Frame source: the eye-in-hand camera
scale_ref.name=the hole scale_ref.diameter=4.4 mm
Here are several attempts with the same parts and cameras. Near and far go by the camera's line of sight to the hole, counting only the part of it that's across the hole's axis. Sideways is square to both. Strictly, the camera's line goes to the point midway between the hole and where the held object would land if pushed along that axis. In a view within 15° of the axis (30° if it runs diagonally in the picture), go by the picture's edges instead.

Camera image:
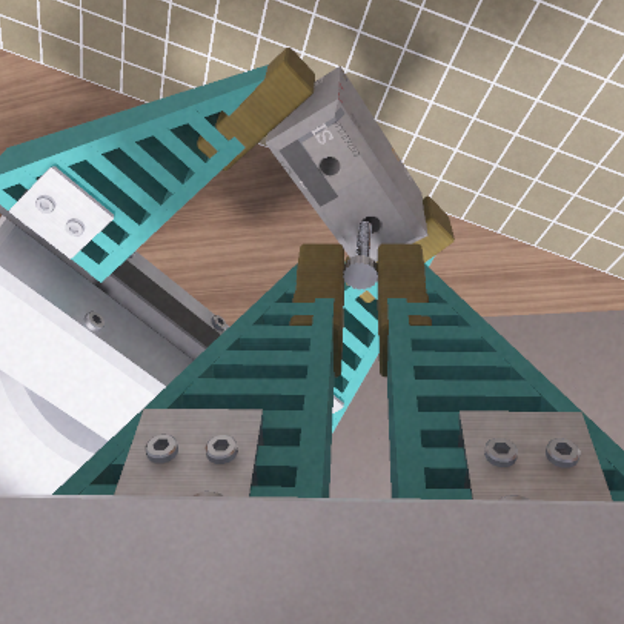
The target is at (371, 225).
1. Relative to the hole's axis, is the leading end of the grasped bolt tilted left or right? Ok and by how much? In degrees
3 degrees right
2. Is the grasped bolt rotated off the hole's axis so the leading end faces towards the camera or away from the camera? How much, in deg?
5 degrees towards

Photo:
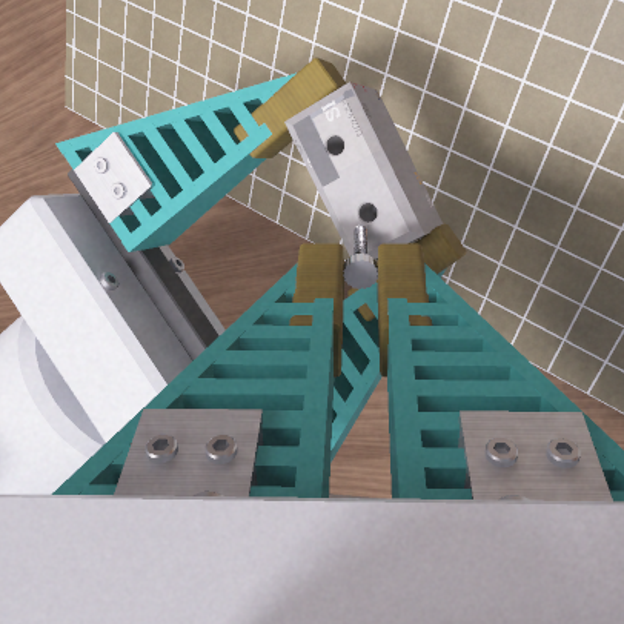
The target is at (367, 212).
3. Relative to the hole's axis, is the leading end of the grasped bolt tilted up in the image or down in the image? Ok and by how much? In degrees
29 degrees up
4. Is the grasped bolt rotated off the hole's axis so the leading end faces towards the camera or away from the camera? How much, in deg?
11 degrees away

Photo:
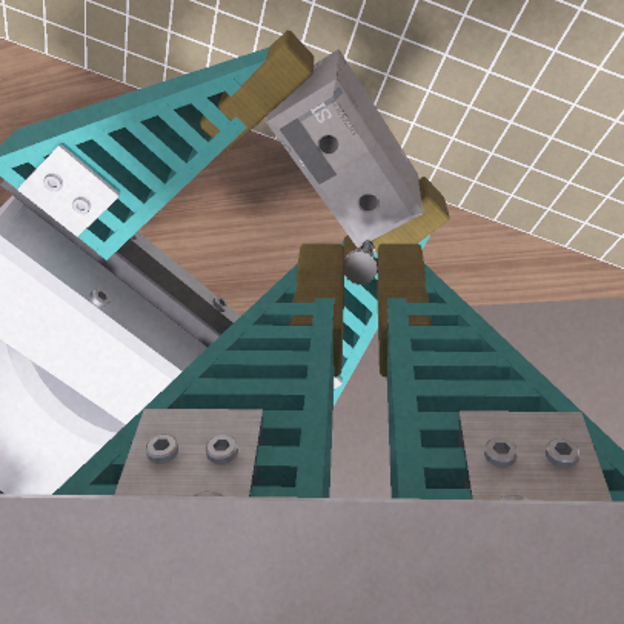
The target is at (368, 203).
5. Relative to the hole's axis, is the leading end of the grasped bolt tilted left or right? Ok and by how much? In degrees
6 degrees right
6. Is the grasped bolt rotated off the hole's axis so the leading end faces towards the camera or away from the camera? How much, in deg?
17 degrees away

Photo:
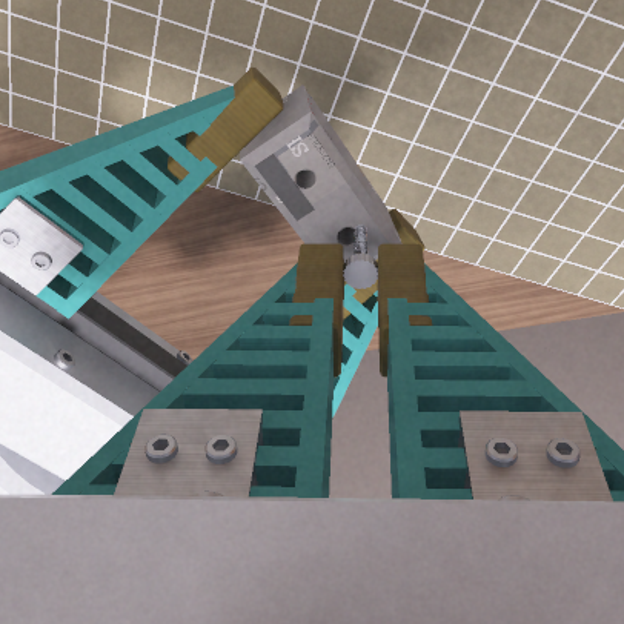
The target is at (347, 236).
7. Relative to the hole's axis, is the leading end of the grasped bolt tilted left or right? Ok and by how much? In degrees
9 degrees right
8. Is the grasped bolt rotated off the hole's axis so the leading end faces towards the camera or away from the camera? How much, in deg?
2 degrees towards

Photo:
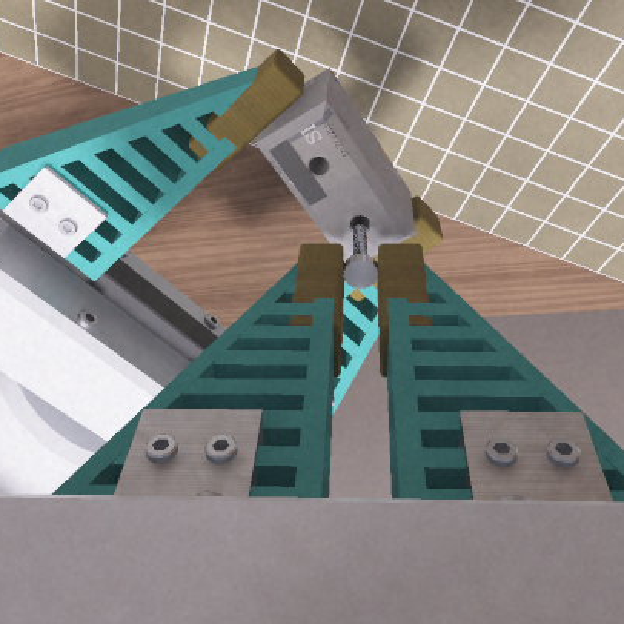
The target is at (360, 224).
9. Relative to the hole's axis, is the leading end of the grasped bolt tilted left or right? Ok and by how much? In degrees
0 degrees
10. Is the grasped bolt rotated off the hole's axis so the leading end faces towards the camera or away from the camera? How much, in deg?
0 degrees

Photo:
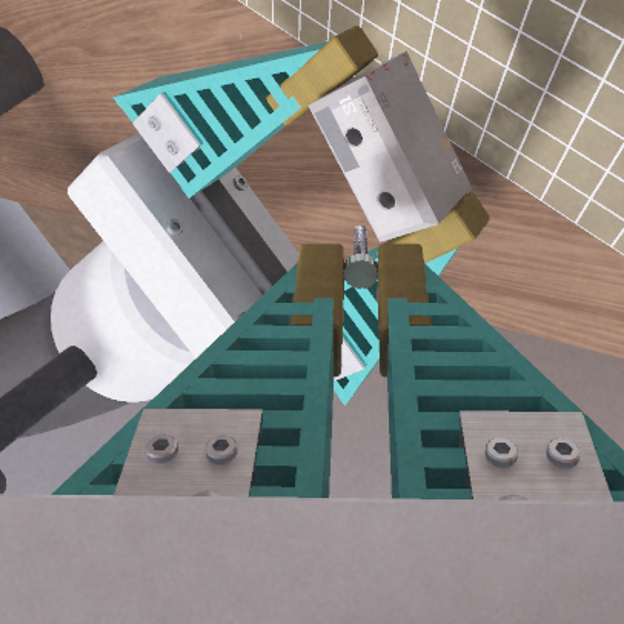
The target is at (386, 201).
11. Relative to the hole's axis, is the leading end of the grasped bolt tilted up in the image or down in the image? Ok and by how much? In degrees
22 degrees up
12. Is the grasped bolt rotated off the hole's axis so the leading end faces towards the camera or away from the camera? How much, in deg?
19 degrees away

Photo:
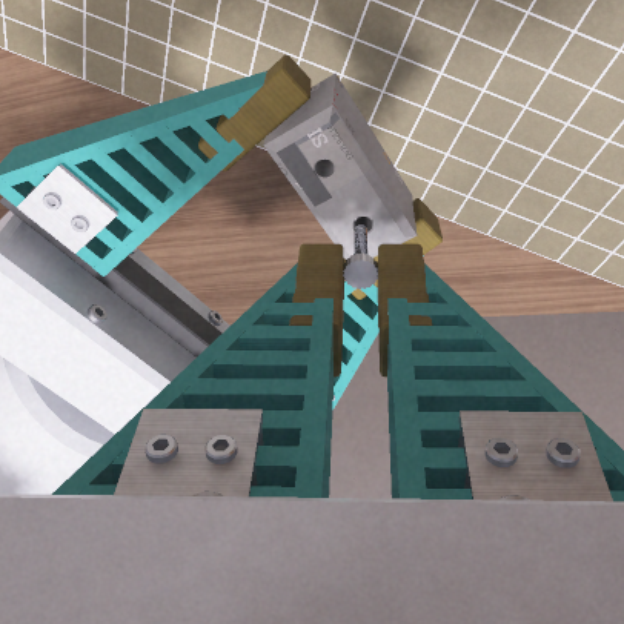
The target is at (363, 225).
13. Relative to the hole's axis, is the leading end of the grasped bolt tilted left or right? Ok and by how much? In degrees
0 degrees
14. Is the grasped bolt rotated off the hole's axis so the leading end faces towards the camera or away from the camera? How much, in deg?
0 degrees

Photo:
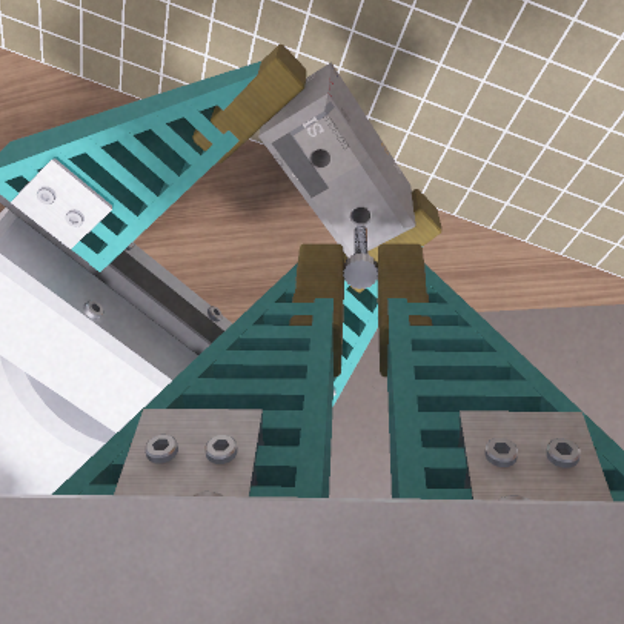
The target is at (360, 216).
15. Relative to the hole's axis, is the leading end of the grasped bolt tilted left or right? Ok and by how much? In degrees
0 degrees
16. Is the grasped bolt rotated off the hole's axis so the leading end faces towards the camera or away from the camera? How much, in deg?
0 degrees
